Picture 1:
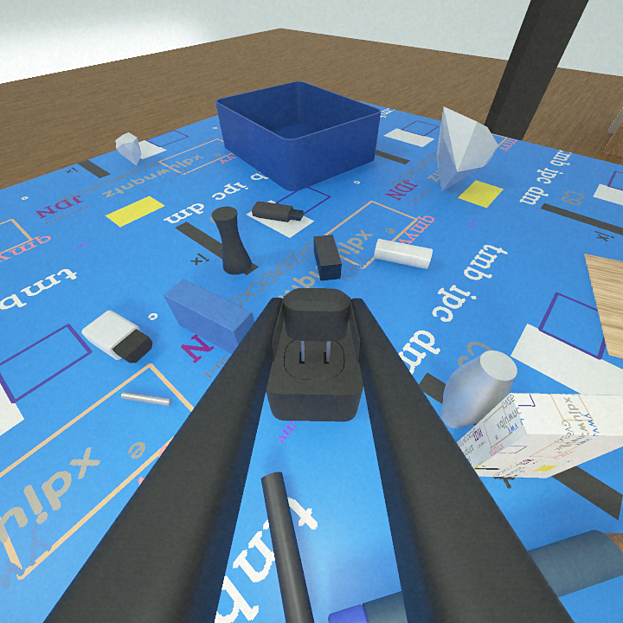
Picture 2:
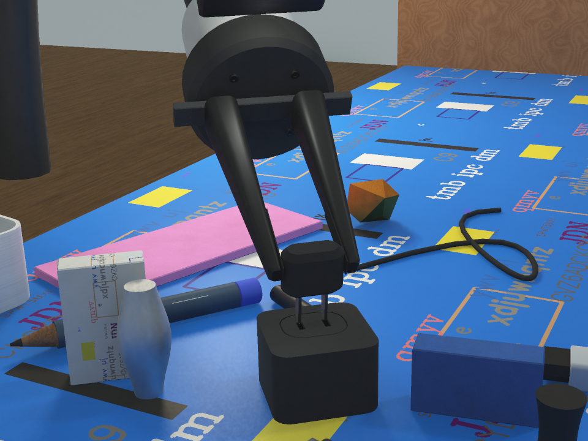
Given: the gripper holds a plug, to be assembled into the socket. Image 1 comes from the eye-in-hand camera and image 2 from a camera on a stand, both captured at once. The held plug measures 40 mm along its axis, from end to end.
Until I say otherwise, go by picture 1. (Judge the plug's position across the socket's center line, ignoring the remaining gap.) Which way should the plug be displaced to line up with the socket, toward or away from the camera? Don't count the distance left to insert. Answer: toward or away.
away
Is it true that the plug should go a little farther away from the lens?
Yes
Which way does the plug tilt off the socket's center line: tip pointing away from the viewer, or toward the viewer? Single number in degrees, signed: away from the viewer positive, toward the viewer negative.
-10
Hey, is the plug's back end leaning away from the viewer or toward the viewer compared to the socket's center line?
away
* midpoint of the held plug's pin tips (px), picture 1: (315, 357)
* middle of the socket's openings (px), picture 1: (314, 357)
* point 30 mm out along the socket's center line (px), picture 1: (313, 322)
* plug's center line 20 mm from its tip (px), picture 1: (316, 328)
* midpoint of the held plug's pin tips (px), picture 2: (311, 318)
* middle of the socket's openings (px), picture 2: (313, 324)
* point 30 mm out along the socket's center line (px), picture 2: (312, 266)
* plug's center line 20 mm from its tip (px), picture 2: (311, 284)
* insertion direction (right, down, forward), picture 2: [0.02, 0.94, 0.33]
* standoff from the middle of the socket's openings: 2.3 mm
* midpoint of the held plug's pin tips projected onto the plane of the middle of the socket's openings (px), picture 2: (311, 323)
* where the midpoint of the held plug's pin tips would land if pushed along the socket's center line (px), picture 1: (315, 359)
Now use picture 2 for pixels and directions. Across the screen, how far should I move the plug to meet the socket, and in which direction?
1.1 mm to the right
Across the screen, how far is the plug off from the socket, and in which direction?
1.1 mm to the left
